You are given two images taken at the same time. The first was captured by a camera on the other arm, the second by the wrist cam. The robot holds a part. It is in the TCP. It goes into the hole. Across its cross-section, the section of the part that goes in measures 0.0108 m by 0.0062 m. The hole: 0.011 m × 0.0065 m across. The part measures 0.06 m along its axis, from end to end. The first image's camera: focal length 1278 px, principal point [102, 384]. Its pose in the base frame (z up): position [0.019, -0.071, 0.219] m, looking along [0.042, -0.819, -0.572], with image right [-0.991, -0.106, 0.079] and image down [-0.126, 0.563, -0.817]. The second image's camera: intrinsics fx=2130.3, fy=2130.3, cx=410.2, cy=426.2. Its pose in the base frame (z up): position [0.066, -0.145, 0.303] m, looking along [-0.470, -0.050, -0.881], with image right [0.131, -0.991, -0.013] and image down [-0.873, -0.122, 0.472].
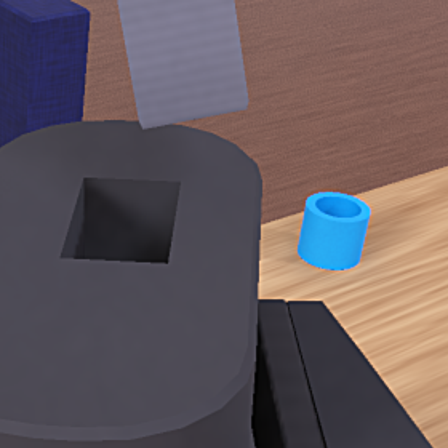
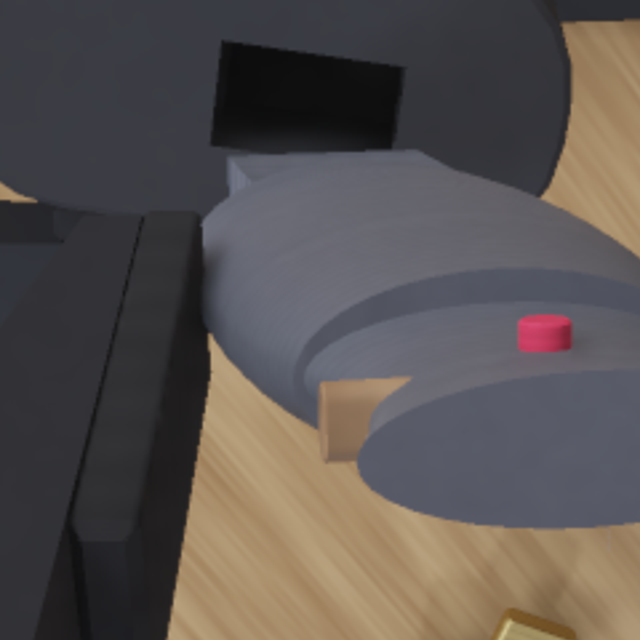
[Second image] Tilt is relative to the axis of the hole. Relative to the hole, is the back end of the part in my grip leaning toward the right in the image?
Yes

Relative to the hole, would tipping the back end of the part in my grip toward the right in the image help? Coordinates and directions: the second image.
No

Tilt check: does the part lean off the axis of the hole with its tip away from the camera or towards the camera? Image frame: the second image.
Away

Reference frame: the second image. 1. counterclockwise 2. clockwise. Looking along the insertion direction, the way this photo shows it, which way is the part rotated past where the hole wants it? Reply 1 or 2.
1

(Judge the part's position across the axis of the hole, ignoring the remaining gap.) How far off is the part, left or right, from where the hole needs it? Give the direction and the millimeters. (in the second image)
1.9 mm right

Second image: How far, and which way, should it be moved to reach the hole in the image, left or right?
1.9 mm left

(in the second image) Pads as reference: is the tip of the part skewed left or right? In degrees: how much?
Left, 11 degrees

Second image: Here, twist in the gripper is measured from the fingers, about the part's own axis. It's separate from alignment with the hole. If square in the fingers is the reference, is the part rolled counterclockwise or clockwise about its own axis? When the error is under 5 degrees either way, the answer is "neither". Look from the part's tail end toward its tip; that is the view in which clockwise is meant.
neither

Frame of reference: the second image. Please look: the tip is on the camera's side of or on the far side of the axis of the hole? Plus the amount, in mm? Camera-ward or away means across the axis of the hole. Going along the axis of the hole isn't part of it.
Far side, 3.7 mm

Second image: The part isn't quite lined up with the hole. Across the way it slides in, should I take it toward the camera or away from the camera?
toward
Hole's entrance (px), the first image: [123, 217]
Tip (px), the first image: [188, 100]
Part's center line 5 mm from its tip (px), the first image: [174, 16]
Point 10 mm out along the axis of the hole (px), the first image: [123, 64]
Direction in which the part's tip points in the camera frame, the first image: [0.19, 0.89, 0.41]
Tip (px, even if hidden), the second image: [322, 206]
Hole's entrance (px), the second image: [307, 106]
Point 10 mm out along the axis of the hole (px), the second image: [297, 153]
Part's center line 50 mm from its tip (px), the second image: [516, 381]
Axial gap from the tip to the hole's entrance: 7.2 mm
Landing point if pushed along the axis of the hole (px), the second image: [328, 170]
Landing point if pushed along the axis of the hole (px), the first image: [184, 208]
